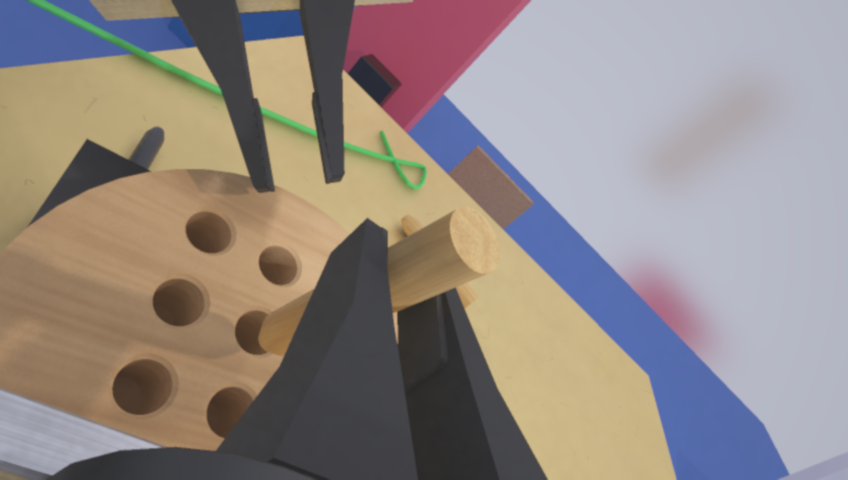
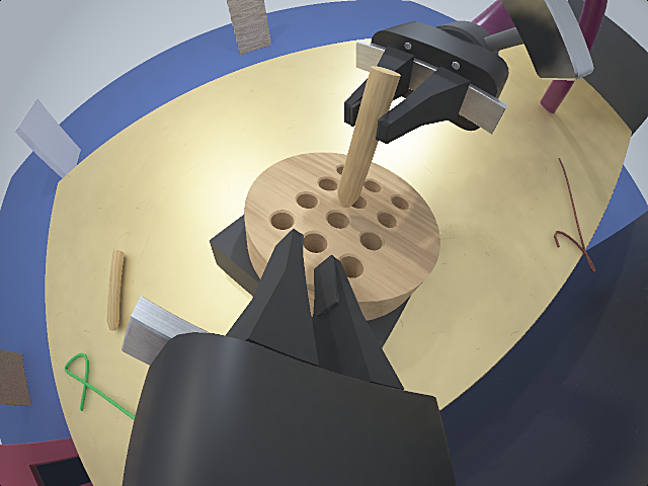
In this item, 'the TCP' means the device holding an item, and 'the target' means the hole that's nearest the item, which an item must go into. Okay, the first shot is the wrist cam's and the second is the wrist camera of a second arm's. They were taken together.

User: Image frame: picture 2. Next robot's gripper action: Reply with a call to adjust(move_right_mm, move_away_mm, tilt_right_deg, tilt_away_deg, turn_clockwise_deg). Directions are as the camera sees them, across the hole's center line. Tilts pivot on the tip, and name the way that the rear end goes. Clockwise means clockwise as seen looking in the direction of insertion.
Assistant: adjust(-1.3, -5.0, 0, 0, 0)
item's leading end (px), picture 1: (270, 339)
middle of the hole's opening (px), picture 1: (258, 331)
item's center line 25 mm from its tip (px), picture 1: (311, 319)
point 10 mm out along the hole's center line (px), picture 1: (272, 324)
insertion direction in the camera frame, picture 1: [-0.67, 0.35, 0.66]
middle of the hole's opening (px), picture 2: (338, 218)
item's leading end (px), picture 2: (345, 203)
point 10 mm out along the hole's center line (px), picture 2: (341, 208)
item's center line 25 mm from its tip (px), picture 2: (354, 173)
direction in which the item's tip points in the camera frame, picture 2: [-0.17, 0.61, 0.77]
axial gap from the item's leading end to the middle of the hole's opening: 10.3 mm
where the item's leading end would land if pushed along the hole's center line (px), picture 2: (341, 214)
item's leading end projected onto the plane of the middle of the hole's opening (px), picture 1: (255, 346)
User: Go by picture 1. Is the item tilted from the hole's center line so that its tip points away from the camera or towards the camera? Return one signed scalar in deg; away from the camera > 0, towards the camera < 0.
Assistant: 0
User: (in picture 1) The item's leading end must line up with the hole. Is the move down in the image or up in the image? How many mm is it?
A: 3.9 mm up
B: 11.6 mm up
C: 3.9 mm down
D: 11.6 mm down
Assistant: A
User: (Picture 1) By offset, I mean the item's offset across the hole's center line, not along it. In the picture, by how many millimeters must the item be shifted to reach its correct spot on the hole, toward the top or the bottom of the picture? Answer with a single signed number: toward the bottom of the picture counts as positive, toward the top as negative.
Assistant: -3.9 mm
